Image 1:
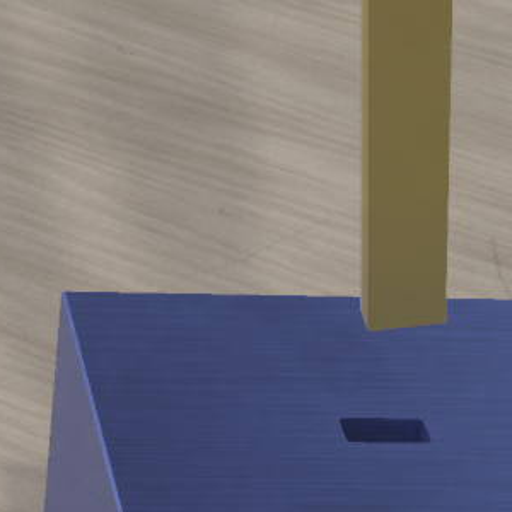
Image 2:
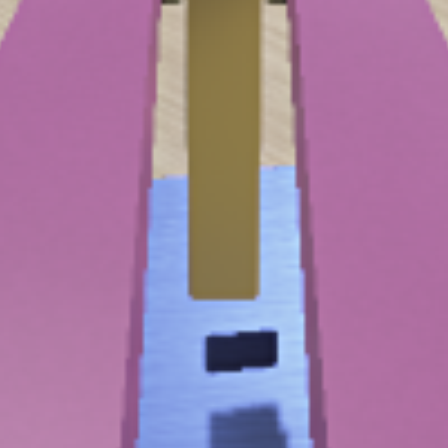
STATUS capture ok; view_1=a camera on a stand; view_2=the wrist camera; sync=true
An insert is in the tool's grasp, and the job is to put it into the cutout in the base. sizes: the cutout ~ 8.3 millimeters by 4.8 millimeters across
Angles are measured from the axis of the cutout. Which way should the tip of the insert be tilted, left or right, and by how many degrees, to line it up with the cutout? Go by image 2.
Right, 9 degrees
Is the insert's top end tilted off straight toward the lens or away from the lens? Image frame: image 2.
Away from the lens, 5 degrees.
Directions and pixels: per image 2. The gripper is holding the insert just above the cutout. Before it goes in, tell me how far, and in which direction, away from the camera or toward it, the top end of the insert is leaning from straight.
5 degrees, away from the camera
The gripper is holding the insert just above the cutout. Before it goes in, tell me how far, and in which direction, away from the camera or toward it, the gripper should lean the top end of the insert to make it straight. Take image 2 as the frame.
5 degrees, toward the camera
